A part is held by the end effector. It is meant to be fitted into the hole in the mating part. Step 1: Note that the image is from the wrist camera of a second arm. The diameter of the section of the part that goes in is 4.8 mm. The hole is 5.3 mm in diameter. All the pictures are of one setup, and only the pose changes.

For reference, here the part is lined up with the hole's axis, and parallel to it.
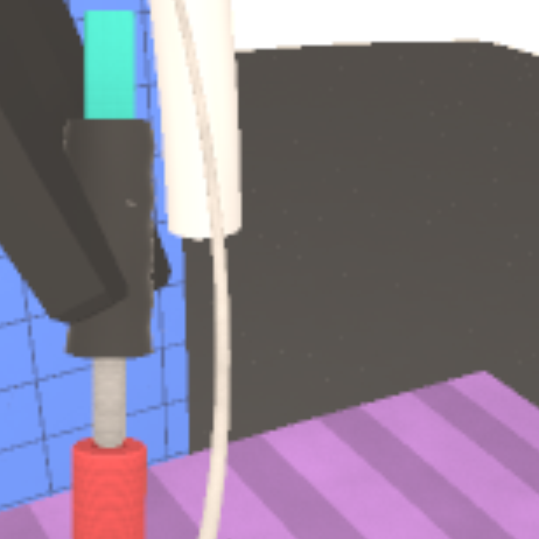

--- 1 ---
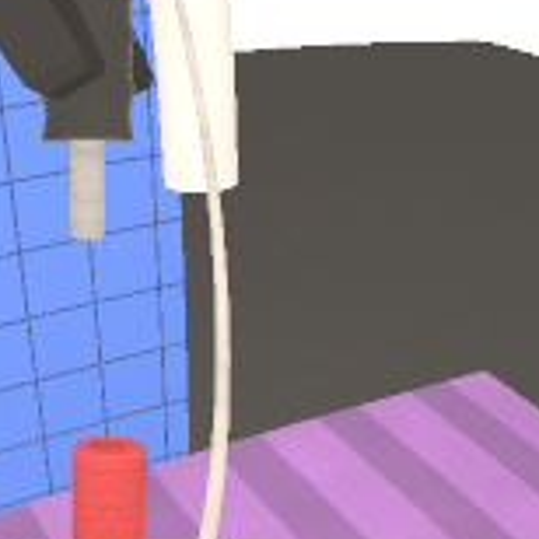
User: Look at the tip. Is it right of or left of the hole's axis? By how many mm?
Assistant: 2.9 mm left

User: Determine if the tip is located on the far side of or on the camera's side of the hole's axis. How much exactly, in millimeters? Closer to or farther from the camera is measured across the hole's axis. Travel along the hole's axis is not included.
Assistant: 0.3 mm to the camera's side

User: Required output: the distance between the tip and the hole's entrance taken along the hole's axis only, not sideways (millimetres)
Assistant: 29.5

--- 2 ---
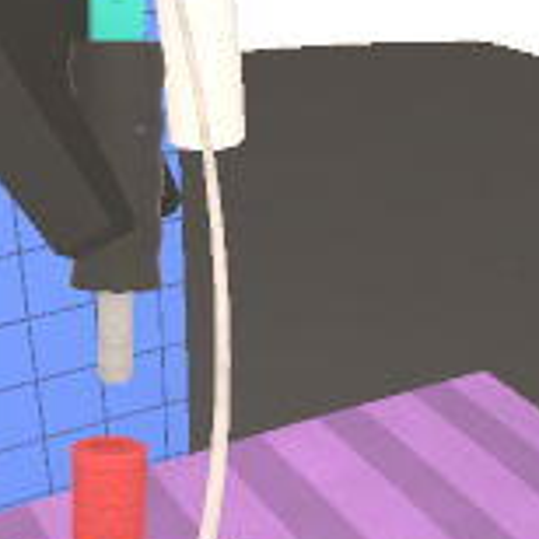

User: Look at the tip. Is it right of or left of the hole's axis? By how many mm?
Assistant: 0.8 mm right

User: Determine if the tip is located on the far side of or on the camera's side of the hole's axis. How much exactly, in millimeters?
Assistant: 2.9 mm to the camera's side

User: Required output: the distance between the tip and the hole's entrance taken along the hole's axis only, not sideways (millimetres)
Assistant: 10.2

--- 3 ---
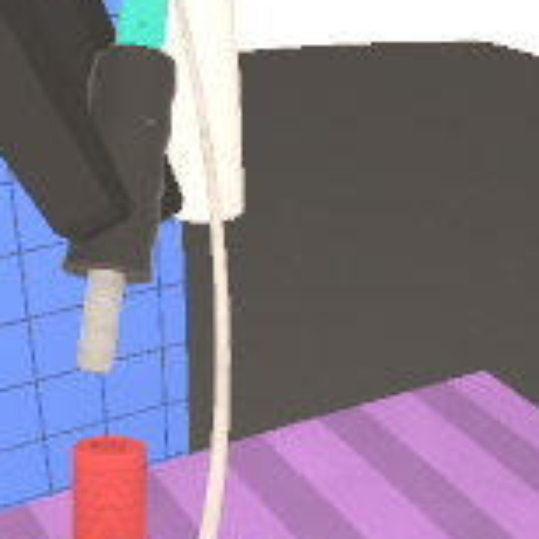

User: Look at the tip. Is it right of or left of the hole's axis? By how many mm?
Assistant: 2.1 mm left

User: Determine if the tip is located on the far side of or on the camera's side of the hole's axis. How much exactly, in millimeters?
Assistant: 6.4 mm to the camera's side

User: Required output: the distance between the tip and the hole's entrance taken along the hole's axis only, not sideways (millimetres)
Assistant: 12.1

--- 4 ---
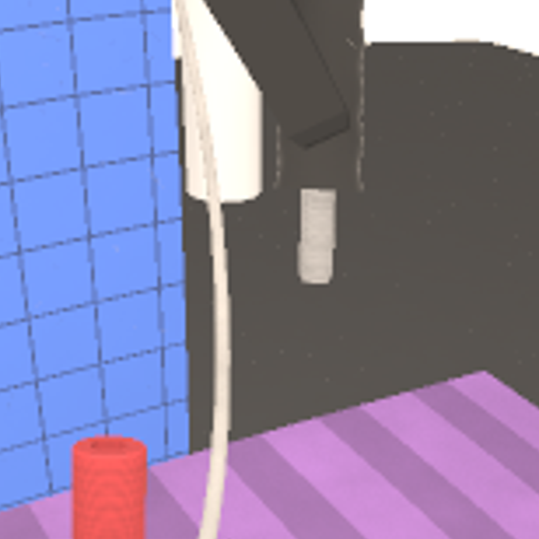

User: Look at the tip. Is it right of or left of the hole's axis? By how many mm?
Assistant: 29.0 mm right

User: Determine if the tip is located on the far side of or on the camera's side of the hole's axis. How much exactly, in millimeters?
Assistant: 7.8 mm to the far side

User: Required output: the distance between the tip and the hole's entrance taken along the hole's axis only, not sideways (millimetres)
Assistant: 23.8

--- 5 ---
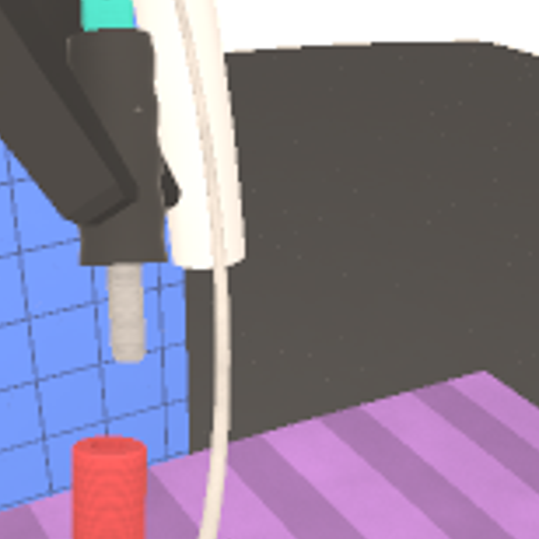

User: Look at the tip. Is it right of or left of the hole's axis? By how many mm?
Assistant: 2.8 mm right

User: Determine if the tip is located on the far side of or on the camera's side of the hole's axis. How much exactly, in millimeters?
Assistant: 0.9 mm to the camera's side

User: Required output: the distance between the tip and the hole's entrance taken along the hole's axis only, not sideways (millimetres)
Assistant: 12.5

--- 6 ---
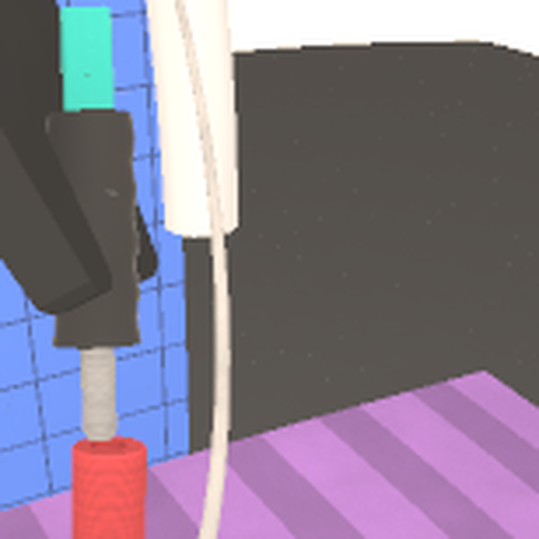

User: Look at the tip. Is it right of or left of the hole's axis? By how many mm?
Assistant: 1.3 mm left

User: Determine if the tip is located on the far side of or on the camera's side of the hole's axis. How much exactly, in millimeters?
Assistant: 0.9 mm to the camera's side

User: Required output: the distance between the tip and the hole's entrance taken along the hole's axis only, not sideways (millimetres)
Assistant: 1.3

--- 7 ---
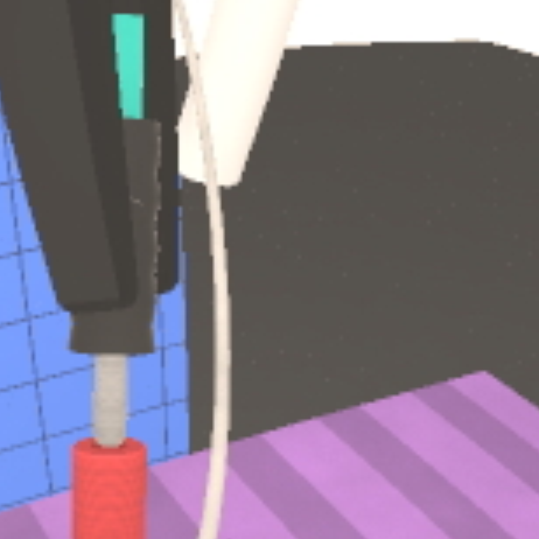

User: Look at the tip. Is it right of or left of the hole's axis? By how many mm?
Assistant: 0.1 mm right

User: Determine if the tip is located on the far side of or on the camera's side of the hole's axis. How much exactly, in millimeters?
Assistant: 0.0 mm

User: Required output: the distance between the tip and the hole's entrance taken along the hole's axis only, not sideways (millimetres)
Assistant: 0.2
